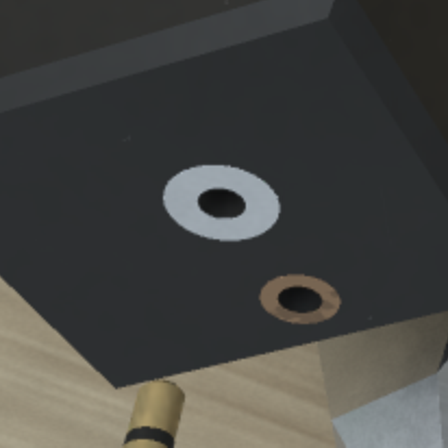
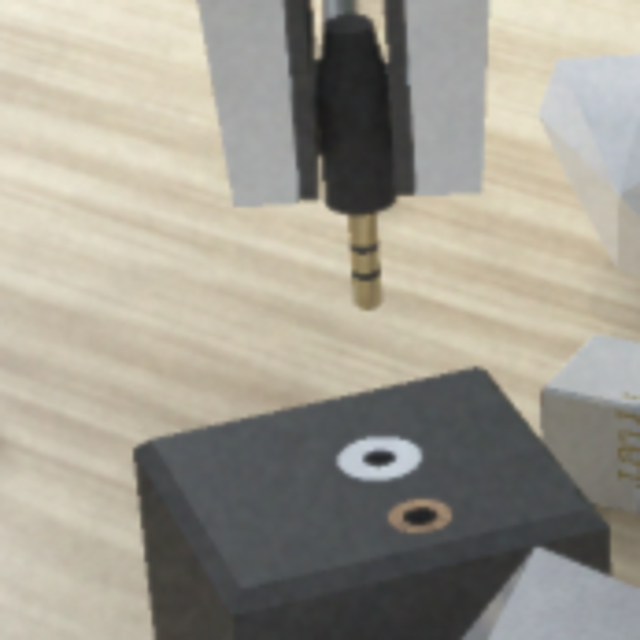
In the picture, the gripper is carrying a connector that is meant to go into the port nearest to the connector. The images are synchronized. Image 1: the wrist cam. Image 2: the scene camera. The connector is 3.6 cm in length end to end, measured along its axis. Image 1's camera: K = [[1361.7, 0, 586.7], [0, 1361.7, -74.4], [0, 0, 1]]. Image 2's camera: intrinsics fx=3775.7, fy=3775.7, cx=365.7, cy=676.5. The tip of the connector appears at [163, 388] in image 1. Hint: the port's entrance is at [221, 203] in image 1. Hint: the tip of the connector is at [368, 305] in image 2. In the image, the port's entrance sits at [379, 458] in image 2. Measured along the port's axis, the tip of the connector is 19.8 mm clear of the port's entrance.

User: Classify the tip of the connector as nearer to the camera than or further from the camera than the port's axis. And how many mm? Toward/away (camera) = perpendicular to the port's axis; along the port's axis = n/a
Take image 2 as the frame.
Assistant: further, 2 mm
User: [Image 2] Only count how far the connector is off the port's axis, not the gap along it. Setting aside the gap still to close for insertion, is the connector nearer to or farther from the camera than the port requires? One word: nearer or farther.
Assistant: farther
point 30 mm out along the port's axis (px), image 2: [363, 237]
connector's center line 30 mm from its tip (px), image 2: [352, 73]
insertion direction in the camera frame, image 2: [0.06, 0.83, 0.55]
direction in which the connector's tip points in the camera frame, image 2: [0.06, 0.83, 0.55]
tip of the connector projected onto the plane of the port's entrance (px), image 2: [378, 449]
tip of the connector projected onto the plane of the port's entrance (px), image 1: [215, 186]
